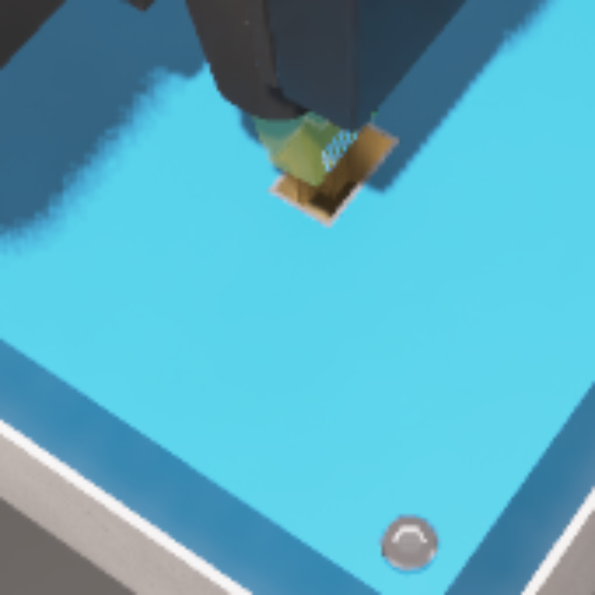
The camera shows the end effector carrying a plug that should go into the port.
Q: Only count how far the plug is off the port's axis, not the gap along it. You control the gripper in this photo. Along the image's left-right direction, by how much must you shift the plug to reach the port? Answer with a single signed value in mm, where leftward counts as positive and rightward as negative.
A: -0.7 mm

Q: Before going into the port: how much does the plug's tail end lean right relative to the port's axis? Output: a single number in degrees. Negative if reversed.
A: -5

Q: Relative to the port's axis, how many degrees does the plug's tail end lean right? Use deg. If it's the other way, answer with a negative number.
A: -5

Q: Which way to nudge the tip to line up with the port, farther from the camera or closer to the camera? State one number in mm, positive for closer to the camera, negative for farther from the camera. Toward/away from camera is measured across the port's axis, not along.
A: 0.7

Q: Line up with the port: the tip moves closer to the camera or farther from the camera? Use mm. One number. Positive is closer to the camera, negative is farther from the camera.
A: 0.7

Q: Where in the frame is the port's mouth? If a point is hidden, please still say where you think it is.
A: (334, 165)

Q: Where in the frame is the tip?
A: (324, 138)

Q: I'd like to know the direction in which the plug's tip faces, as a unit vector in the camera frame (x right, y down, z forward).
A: [0.17, 0.62, 0.76]

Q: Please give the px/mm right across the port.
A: 9.0

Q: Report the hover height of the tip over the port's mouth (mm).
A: 4.8 mm

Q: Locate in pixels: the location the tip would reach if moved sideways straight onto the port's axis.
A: (331, 142)

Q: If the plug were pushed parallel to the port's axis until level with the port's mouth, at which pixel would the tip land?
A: (327, 161)
